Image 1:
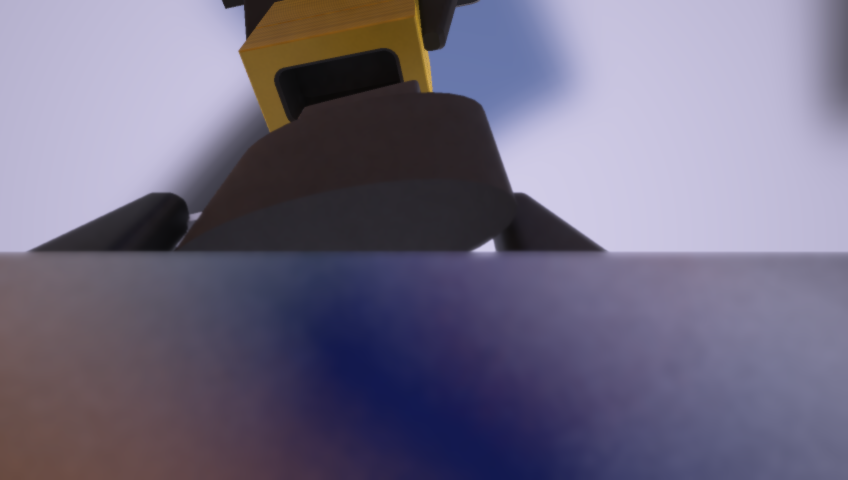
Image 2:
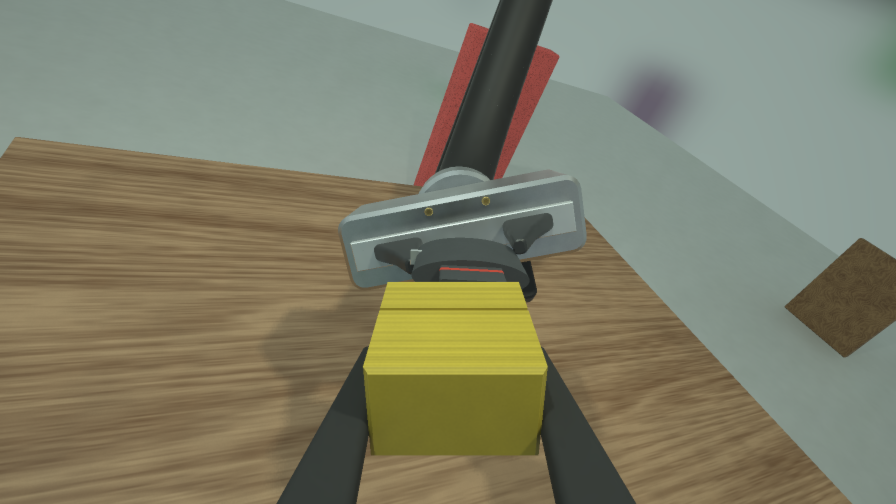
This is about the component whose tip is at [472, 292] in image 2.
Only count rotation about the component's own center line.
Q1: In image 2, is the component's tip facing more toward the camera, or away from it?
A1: toward
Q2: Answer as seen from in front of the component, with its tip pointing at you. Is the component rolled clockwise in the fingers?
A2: yes
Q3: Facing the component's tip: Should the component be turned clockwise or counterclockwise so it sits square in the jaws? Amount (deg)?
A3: counterclockwise, 14 degrees
